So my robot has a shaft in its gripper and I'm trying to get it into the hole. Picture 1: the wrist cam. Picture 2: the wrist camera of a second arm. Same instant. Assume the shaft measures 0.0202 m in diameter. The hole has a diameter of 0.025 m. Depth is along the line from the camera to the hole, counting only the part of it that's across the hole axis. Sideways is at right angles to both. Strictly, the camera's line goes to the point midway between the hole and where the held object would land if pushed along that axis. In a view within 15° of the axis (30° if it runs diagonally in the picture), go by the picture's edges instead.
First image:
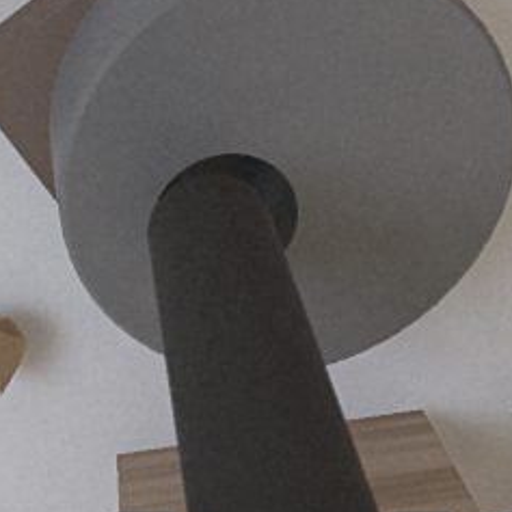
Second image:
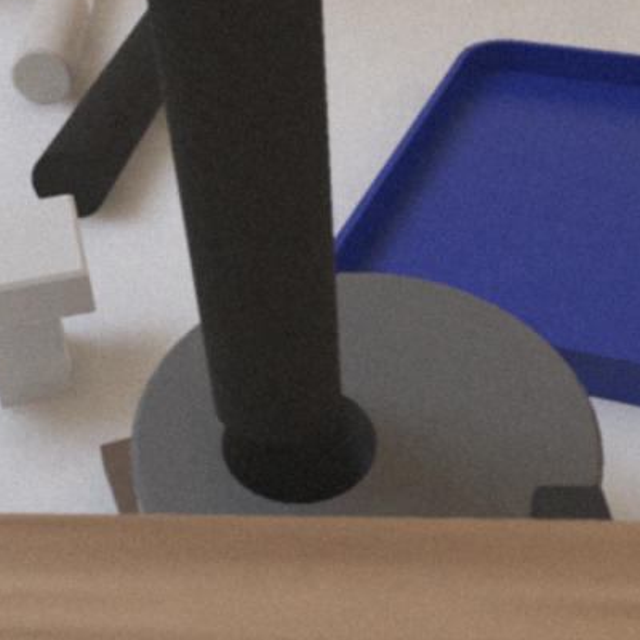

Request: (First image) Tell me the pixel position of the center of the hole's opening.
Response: (224, 222)

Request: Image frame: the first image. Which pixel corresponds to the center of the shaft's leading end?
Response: (208, 230)

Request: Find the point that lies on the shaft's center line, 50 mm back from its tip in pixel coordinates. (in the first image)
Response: (249, 395)

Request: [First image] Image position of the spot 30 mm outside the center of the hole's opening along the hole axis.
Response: (258, 304)

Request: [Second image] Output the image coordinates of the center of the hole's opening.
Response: (299, 441)

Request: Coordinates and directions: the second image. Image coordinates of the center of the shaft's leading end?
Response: (277, 395)

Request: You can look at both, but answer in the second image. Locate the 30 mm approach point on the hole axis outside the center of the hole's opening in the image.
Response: (298, 305)

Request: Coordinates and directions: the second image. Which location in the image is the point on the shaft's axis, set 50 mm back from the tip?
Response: (248, 128)

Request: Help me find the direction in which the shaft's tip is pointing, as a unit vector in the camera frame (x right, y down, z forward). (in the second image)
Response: [0.05, 0.70, 0.71]

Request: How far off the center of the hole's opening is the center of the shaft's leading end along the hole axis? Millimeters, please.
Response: 7.7 mm

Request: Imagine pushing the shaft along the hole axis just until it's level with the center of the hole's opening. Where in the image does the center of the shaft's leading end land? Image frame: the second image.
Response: (278, 427)

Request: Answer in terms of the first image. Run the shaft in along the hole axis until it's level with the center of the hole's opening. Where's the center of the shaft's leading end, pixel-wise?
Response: (201, 211)

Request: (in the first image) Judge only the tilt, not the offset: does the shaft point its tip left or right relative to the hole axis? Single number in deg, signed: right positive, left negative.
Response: +3

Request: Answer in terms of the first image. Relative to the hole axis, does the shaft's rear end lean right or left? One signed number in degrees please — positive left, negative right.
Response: +3

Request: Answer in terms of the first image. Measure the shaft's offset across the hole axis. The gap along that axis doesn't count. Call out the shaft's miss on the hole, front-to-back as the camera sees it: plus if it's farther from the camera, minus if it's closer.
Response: -3.5 mm

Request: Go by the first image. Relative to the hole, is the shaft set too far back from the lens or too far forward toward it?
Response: Too far forward toward the lens, 3.5 mm.

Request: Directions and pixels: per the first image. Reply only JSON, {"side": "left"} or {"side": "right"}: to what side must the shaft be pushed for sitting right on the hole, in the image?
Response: {"side": "right"}
